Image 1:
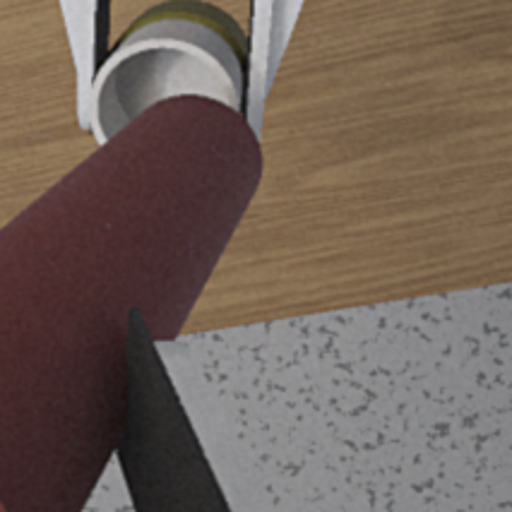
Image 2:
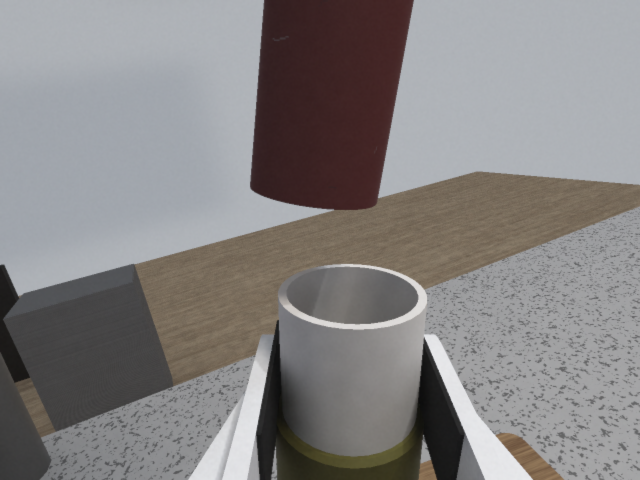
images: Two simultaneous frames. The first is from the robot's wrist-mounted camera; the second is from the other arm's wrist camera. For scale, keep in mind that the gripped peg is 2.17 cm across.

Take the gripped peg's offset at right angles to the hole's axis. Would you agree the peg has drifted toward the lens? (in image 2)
No
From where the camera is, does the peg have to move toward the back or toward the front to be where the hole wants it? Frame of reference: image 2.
front
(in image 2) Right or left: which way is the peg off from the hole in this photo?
It's off to the left.
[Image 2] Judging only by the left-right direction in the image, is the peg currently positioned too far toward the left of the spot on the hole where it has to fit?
Yes
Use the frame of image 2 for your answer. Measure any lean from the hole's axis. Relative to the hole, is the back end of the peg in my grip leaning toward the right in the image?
Yes
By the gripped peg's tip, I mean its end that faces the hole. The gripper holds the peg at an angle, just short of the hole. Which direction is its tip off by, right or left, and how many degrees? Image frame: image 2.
Left, 8 degrees
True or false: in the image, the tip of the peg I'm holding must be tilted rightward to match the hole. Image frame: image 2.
True
